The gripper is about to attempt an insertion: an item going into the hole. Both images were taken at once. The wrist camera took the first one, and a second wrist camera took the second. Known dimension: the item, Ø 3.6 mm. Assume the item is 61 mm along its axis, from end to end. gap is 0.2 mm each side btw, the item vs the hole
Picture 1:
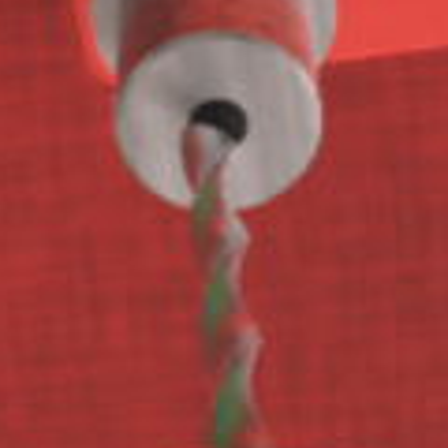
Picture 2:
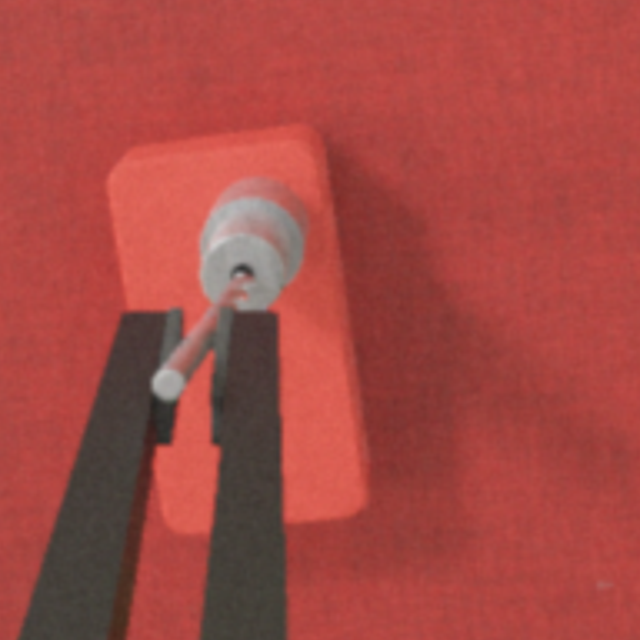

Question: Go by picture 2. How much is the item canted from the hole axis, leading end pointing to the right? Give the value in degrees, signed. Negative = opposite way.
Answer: 4

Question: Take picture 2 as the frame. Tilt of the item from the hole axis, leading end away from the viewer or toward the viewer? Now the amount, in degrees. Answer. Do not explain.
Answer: away, 4°

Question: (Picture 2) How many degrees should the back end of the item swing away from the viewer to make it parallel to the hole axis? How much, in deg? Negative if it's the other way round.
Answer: 4

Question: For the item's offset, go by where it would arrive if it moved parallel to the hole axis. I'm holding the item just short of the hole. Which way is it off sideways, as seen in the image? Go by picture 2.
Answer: Right.

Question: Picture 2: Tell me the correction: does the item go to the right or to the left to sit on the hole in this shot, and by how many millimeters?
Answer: To the left, 0.7 millimeters
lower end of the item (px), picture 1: [207, 137]
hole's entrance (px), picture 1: [217, 125]
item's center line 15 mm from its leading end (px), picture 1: [224, 286]
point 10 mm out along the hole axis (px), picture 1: [220, 208]
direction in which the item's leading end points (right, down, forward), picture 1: [-0.11, -0.47, 0.88]
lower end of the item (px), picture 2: [245, 280]
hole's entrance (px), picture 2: [242, 275]
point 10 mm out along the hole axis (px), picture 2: [236, 294]
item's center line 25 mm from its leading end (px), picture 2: [219, 316]
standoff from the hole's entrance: 1.8 mm
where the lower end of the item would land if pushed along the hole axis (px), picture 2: [247, 276]
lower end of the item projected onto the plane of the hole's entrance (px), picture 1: [206, 123]

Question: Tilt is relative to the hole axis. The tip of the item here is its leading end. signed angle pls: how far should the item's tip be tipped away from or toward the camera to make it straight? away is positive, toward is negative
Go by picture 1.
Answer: +5°

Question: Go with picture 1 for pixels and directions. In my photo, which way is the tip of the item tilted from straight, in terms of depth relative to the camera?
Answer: Toward the camera
